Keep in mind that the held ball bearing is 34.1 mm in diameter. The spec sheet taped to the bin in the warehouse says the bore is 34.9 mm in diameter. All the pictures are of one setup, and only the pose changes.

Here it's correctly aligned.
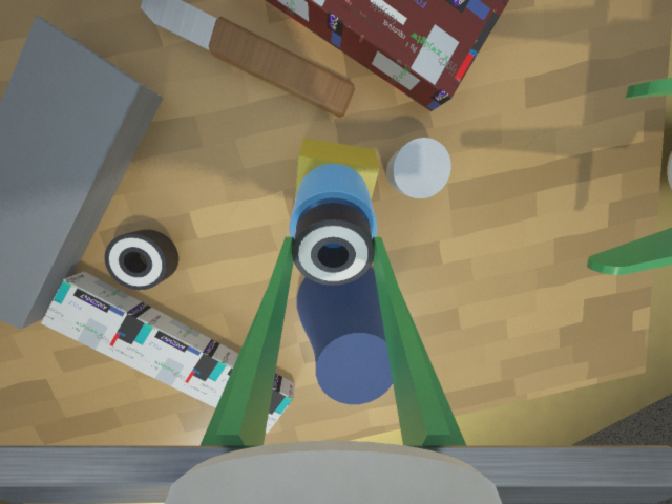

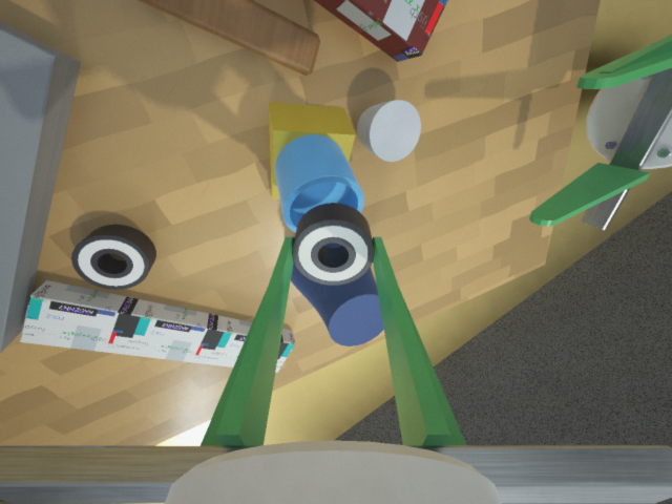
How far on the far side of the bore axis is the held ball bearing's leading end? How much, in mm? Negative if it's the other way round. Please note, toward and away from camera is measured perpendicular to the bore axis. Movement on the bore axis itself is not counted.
0
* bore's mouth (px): (324, 210)
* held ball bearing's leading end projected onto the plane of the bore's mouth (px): (324, 210)

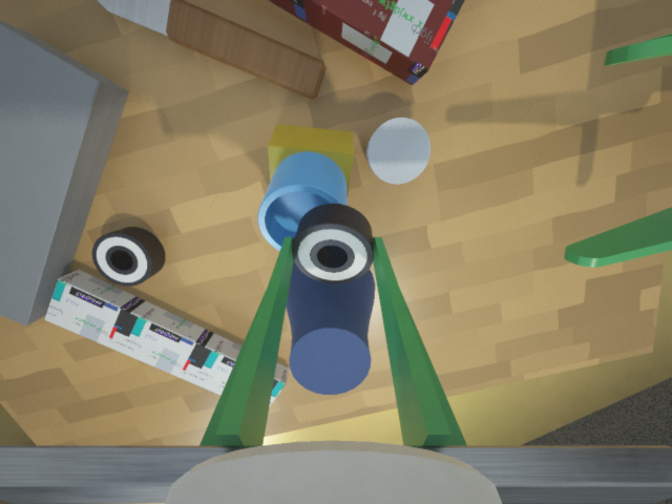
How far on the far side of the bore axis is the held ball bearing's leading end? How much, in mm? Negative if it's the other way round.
2
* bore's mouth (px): (303, 225)
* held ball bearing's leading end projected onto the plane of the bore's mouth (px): (334, 232)

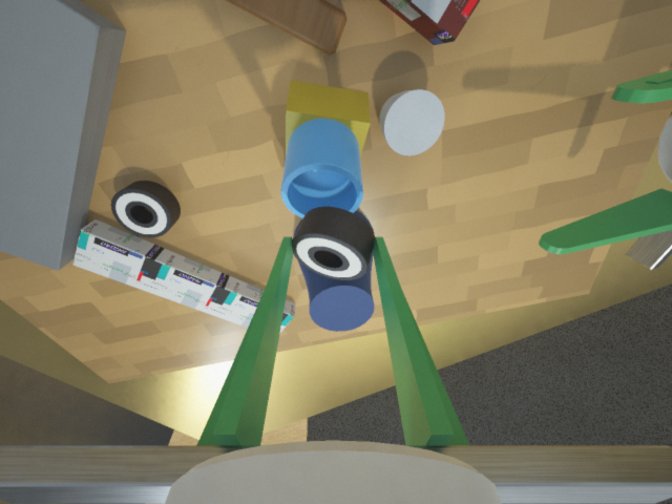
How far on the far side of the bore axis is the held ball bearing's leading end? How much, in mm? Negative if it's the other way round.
-1
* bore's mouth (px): (322, 196)
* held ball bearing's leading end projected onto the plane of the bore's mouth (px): (337, 196)

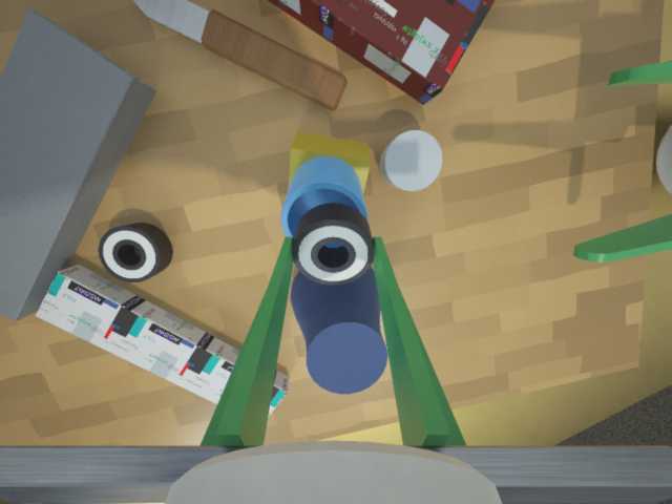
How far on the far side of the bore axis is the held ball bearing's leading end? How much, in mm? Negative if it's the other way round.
3
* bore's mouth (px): (324, 223)
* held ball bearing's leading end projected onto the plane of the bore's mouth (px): (333, 228)

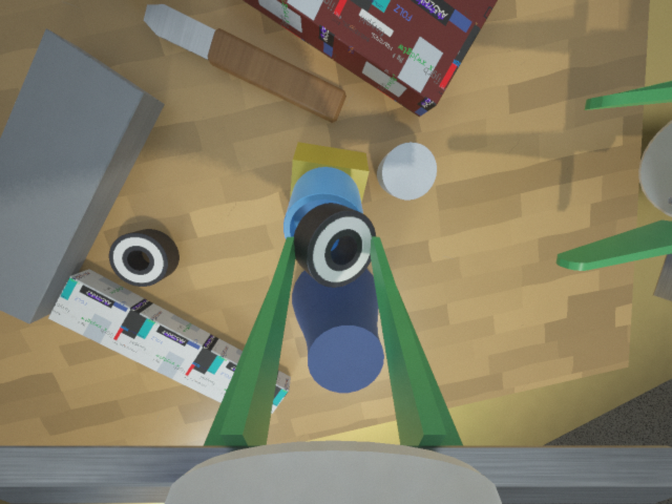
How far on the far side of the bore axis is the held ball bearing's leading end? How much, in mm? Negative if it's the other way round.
-3
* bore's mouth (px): (324, 231)
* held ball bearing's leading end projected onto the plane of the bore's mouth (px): (327, 226)

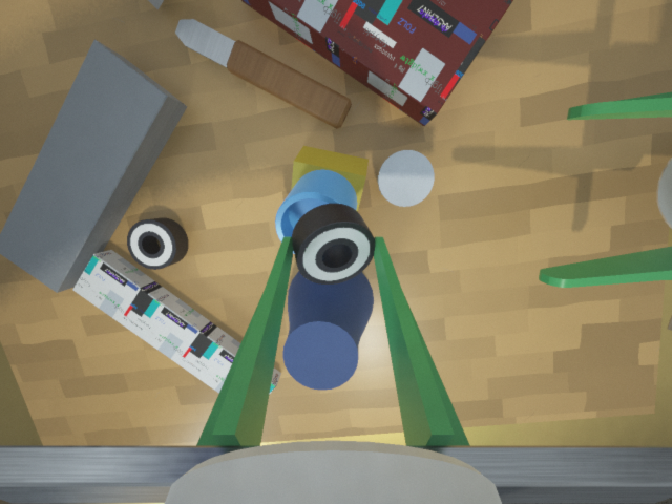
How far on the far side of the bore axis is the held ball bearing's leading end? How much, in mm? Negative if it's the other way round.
-9
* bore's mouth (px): (313, 229)
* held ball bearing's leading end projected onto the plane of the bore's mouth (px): (333, 220)

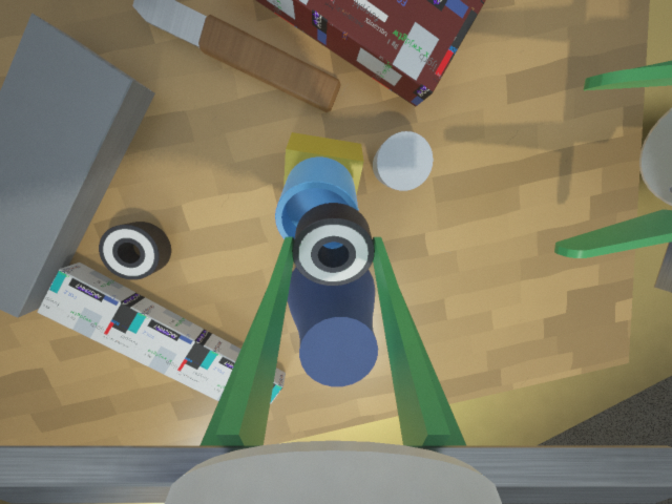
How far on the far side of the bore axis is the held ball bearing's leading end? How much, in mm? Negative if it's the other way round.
1
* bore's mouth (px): (317, 221)
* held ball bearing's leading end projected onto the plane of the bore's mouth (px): (332, 224)
